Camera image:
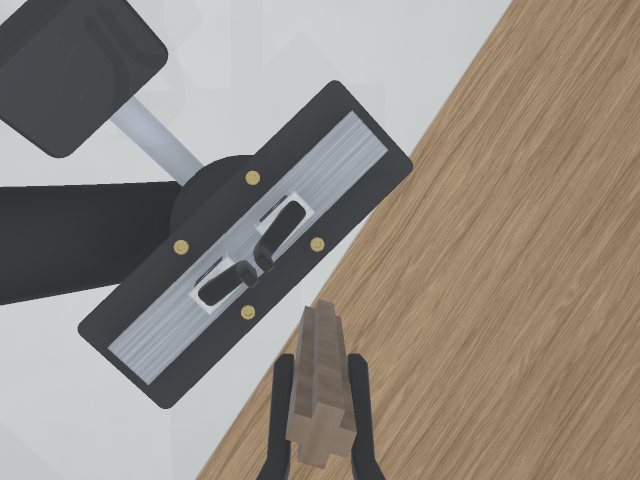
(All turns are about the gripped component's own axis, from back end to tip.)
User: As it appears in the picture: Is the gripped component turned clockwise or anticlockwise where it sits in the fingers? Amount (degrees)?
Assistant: 18.1 degrees clockwise
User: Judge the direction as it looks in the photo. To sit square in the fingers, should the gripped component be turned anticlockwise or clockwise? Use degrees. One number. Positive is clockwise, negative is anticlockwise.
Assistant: -18.1
